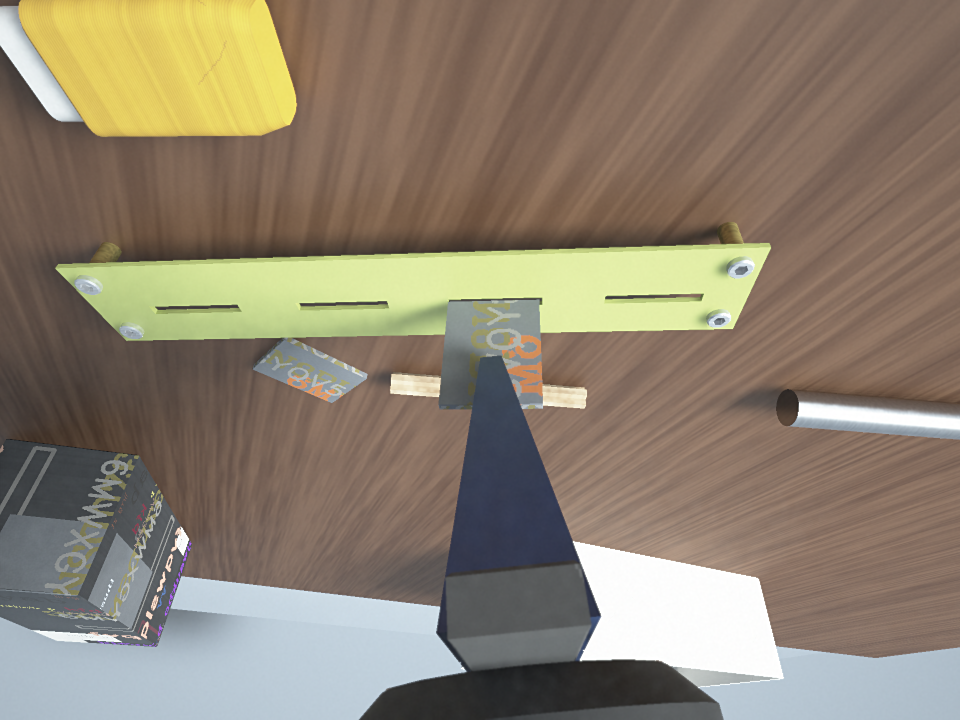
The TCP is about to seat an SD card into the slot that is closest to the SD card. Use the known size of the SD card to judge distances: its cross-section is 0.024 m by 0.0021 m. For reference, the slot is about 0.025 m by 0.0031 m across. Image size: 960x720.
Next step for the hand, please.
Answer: It's lined up and straight, so slide it straight in.
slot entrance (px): [495, 302]
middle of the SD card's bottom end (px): [493, 302]
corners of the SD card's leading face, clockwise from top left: [448, 301], [539, 299], [539, 304], [449, 306]
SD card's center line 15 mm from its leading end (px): [492, 348]
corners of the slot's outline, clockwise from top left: [447, 299], [542, 297], [542, 305], [448, 307]
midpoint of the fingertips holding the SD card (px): [491, 365]
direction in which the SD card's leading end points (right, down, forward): [0.03, -0.81, 0.59]
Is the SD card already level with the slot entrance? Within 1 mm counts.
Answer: yes
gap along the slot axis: 0.2 mm
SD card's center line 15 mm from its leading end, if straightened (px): [492, 348]
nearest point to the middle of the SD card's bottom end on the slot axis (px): [495, 302]
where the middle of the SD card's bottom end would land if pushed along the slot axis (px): [493, 302]
